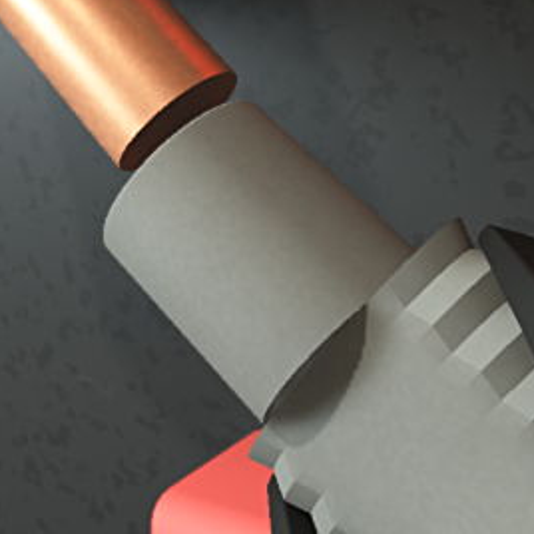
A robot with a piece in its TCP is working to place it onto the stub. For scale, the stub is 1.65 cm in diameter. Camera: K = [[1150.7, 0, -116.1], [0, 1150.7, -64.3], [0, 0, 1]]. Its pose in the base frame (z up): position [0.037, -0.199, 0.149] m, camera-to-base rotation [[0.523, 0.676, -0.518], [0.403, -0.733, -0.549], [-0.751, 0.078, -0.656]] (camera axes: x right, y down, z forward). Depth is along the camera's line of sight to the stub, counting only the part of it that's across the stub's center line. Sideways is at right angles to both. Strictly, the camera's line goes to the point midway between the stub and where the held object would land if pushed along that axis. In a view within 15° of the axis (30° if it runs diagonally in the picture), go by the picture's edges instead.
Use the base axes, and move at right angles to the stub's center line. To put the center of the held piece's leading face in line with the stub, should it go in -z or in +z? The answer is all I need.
-z
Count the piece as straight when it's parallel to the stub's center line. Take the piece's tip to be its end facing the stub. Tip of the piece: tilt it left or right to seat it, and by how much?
Right by 5°
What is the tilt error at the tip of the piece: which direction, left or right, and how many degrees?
Left, 5°
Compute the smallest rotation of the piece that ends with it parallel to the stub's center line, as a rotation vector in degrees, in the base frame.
[0, 1, -7]
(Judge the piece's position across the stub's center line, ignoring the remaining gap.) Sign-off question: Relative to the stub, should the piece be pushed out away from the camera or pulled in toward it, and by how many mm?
Out away from the camera, 3.4 mm
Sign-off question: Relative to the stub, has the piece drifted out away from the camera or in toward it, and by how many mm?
In toward the camera, 3.4 mm
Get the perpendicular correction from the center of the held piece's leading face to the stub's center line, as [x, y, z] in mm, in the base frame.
[0.0, 1.0, -4.9]
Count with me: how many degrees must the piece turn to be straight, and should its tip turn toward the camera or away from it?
5 degrees, toward the camera.
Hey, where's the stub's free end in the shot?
(178,122)
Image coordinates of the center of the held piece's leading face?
(180,176)
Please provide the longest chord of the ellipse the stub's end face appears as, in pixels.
149 px
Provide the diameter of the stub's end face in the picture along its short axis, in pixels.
41 px
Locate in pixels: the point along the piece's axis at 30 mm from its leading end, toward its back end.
(414,412)
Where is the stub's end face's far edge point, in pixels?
(190,137)
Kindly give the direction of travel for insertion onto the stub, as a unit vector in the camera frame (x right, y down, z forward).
[-0.52, -0.68, 0.52]
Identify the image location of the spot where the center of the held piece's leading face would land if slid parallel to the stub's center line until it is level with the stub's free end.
(147,136)
